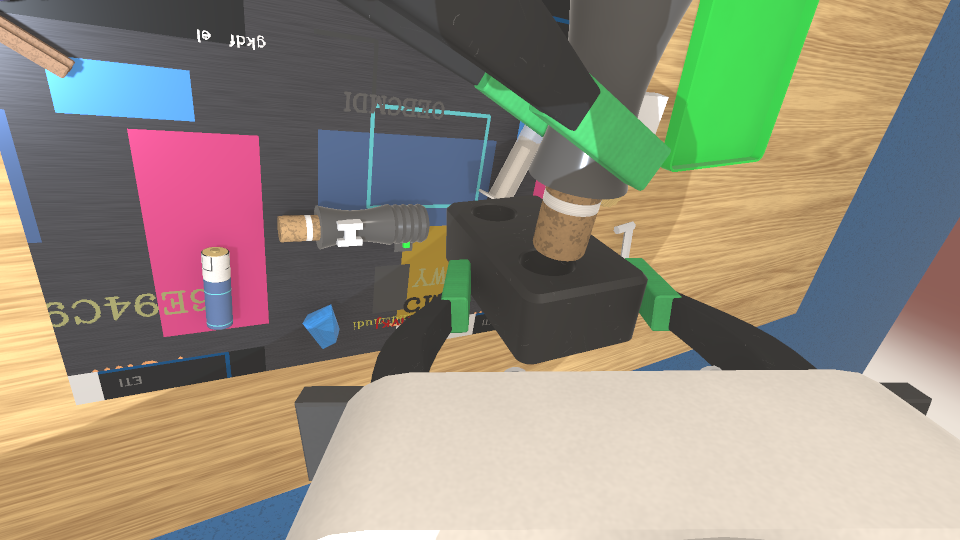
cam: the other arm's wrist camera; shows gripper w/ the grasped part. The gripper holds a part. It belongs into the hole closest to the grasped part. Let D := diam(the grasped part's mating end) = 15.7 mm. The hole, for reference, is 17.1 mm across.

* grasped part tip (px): [558, 247]
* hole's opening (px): [547, 261]
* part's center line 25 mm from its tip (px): [580, 167]
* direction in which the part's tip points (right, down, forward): [-0.15, 0.83, 0.54]
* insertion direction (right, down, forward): [-0.05, 0.87, 0.49]
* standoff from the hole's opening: 0.0069 m
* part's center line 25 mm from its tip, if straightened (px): [571, 165]
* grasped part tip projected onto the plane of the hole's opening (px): [555, 267]
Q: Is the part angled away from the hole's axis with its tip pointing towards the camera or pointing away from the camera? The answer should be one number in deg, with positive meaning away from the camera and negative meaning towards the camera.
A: 2
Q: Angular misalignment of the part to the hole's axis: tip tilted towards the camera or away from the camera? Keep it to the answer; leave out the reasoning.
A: away
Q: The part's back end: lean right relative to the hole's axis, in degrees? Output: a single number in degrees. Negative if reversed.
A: 6
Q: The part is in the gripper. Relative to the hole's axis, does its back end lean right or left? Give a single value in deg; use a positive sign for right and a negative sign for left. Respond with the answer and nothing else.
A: 6
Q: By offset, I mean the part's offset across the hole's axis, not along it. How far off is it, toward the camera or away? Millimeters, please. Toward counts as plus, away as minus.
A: +3.6 mm
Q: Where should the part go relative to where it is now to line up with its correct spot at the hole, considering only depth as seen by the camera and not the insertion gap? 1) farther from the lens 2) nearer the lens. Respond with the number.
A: 1
